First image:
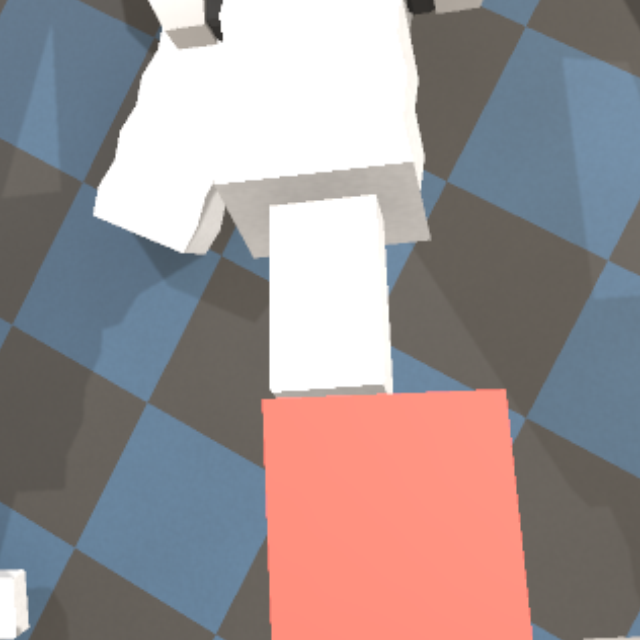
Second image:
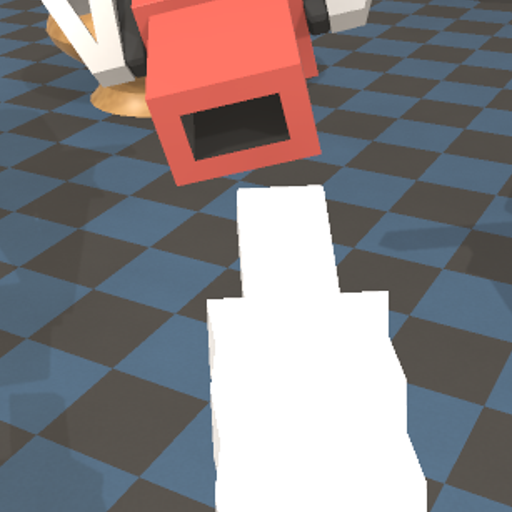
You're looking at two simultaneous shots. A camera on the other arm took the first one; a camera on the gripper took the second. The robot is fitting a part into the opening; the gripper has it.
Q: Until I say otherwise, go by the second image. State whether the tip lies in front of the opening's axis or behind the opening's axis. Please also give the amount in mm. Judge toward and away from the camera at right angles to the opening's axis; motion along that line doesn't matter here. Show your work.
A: The second image: tip at x=279, y=200, opening at x=235, y=127
The first image: tip at x=332, y=397, opening at x=375, y=405
Let g be the gap along the axis, d the offset away from the second image's camera, and s the offset to the right in the second image
s ≈ 3.3 mm
In the second image it looks 7.5 mm out along the axis: 0.57 g + 0.82 d - 0.03 s = 7.5
In the first image it looks 0.8 mm out along the axis: 0.99 g - 0.13 d = 0.8
Solving: g = 1.9 mm, d = 8.0 mm
=> behind, 8.0 mm
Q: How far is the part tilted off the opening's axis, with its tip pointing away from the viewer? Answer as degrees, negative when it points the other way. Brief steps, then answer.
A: If it were straight, the part would be seen about 40° from end-on
It's seen about 52° from end-on
Its tail end leans 52 - 40 = 12° away from the viewer, so its tip points toward the viewer
=> -12
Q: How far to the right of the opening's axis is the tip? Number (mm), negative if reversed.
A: 3.3
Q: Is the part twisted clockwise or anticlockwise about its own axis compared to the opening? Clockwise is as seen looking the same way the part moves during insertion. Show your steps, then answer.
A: Across its tip, its midline runs from x=238, y=202 to x=319, y=198
Matched to the opening, that would run from x=239, y=207 to x=318, y=192
So it's rolled about 13° clockwise
=> clockwise
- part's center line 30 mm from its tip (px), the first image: x=323, y=61
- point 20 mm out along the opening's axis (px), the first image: x=355, y=118
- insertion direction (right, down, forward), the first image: [0.04, 0.95, -0.31]
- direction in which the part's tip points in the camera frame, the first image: [0.00, 0.87, -0.50]
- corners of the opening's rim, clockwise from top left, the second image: x=179, y=115, x=279, y=92, x=290, y=139, x=194, y=161
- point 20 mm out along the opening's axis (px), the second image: x=249, y=275
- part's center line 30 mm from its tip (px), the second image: x=313, y=501
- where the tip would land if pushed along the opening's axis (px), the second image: x=277, y=189
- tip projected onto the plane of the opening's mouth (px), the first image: x=333, y=422
